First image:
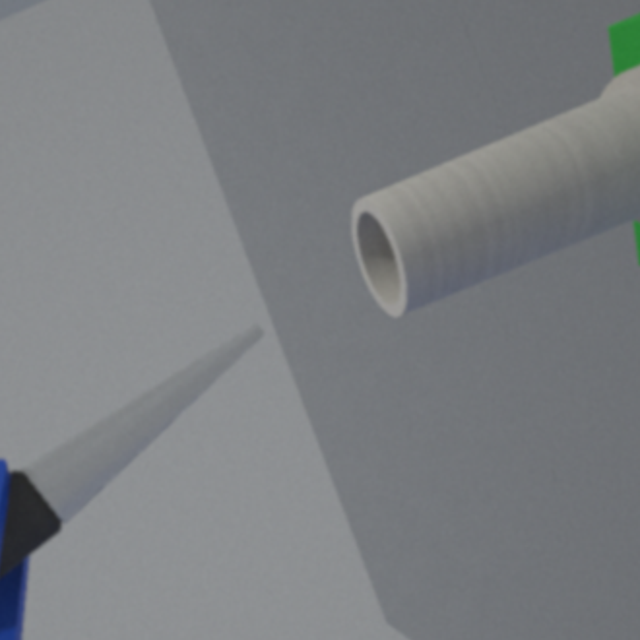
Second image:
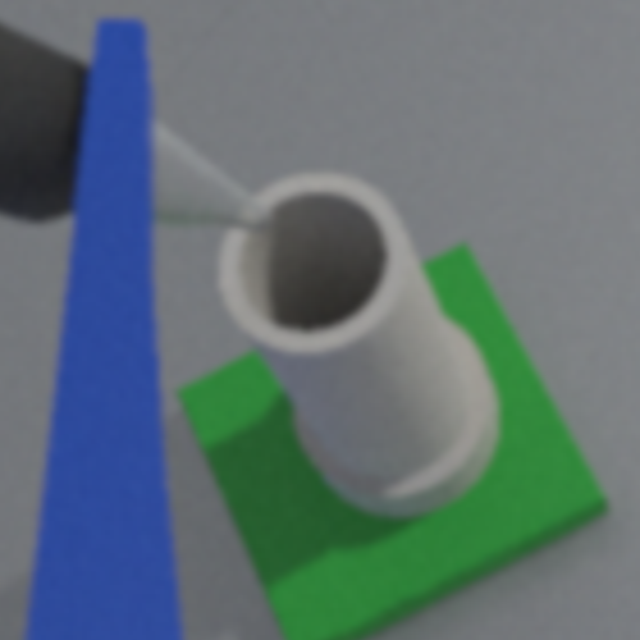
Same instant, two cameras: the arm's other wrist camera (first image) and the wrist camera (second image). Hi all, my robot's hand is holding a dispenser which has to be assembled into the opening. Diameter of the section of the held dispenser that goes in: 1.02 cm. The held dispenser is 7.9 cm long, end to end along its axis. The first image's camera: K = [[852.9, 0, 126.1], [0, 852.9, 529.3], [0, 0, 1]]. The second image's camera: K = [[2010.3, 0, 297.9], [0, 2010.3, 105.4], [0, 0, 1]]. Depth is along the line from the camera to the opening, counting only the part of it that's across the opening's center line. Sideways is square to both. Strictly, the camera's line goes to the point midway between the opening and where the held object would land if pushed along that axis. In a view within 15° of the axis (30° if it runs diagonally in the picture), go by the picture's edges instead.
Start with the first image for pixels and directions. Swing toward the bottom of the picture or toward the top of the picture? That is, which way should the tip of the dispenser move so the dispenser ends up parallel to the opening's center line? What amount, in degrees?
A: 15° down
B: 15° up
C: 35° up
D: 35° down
A
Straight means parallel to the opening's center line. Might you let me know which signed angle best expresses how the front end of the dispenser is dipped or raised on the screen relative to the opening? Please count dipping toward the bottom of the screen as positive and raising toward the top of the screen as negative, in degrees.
-15°
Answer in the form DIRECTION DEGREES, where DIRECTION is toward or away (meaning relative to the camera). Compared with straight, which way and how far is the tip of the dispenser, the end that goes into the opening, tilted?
away 8
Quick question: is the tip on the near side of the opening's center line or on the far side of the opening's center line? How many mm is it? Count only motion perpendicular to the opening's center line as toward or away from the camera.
Near side, 3.4 mm
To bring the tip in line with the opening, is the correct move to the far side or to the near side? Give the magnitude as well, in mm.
Far side, 3.4 mm
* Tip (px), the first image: (259, 329)
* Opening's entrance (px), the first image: (377, 259)
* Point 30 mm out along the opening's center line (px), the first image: (186, 338)
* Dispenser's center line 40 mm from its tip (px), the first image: (37, 500)
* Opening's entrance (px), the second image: (312, 260)
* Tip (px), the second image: (259, 218)
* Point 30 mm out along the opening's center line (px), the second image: (231, 117)
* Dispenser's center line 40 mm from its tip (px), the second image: (43, 137)
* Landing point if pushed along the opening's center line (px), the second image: (311, 305)
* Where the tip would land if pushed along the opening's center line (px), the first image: (391, 274)
